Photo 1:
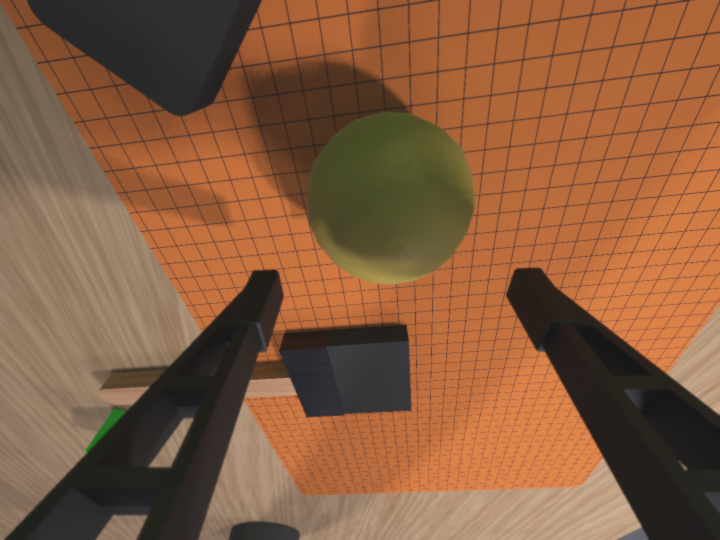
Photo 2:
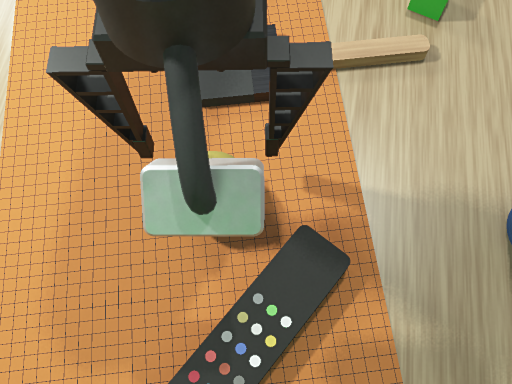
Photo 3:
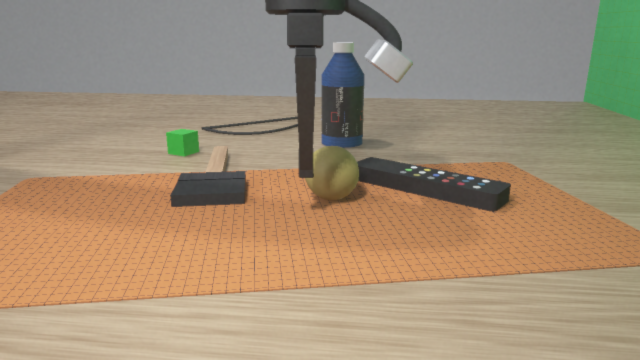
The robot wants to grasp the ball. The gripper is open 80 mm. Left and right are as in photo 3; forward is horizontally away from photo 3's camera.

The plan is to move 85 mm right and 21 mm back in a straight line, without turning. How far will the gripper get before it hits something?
All the way
